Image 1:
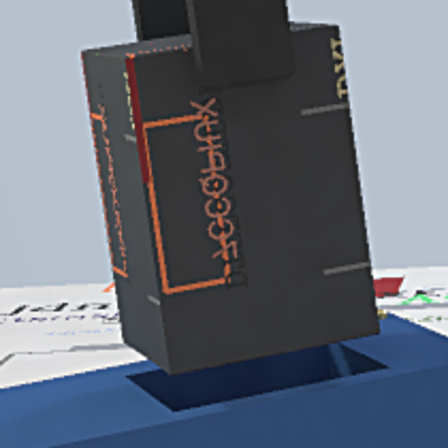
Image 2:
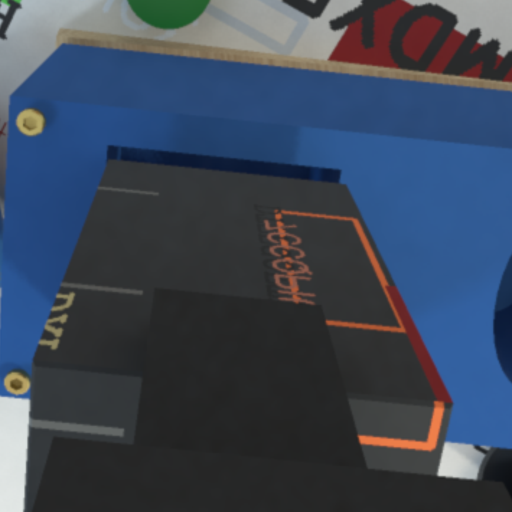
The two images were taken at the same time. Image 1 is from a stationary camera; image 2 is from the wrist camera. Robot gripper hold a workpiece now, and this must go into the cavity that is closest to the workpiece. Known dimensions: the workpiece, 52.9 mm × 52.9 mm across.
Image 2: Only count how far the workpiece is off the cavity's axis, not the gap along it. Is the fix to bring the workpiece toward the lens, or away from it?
Away from the lens, 0.7 mm.

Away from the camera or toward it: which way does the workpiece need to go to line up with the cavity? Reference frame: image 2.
away

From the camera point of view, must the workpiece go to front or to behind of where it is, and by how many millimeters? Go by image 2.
To behind, 0.7 mm
